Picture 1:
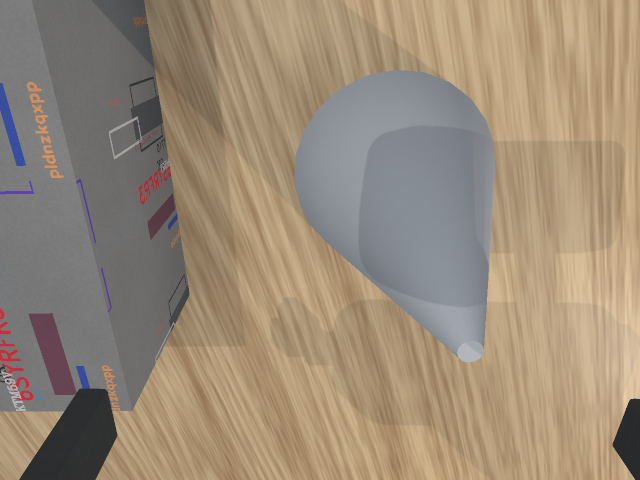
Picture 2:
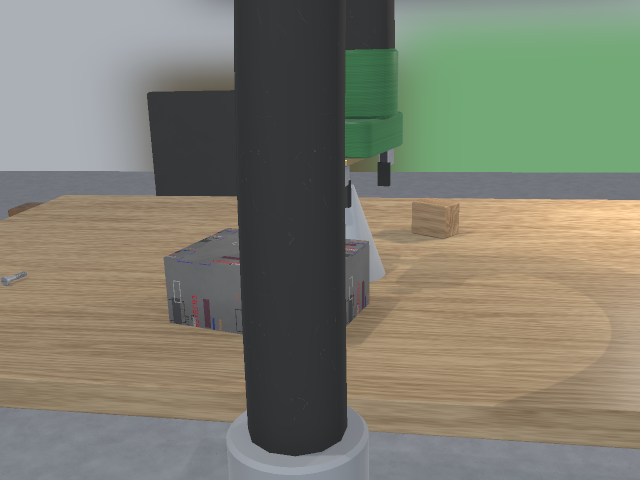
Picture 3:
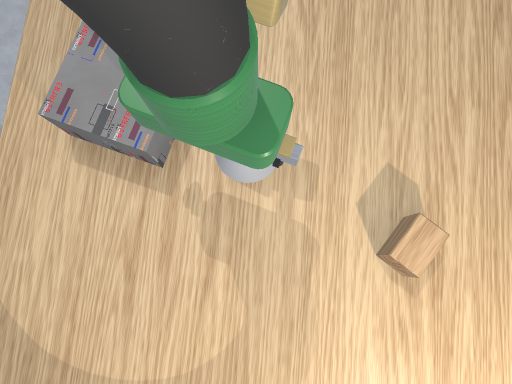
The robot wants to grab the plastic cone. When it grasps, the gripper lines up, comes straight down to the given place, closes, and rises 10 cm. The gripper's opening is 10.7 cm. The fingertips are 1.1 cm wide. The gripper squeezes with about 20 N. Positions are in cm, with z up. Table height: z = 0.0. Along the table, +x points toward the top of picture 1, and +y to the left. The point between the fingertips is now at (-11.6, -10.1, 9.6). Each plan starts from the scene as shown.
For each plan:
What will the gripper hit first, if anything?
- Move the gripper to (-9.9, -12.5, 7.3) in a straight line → Nothing
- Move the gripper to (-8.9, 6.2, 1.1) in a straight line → The plastic cone
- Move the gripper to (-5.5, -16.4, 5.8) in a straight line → Nothing
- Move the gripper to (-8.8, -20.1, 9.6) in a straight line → The plastic cone
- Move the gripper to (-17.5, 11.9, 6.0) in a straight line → Nothing
